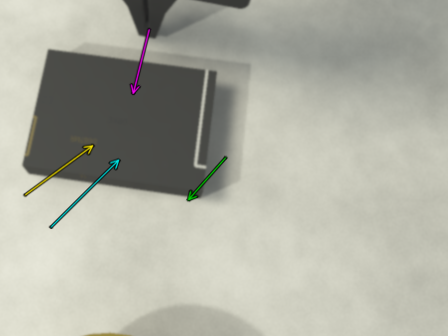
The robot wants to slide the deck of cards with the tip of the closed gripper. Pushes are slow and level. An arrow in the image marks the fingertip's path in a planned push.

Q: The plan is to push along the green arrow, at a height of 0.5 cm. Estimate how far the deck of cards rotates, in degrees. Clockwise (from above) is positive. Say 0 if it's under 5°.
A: 17
